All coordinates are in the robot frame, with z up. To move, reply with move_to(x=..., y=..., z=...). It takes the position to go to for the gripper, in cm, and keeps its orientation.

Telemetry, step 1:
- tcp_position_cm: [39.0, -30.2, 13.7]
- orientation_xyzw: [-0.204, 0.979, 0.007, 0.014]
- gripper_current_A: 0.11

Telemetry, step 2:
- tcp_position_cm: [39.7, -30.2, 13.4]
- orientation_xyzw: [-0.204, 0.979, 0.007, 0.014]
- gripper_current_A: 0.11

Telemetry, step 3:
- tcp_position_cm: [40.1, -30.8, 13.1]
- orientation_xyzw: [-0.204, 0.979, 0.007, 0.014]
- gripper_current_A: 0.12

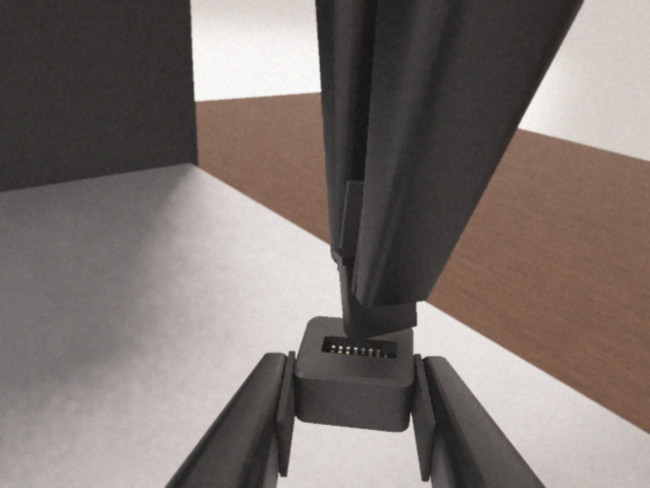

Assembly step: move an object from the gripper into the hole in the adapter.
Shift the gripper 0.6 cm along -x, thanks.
move_to(x=39.5, y=-30.8, z=13.1)

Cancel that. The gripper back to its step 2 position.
move_to(x=39.7, y=-30.2, z=13.4)
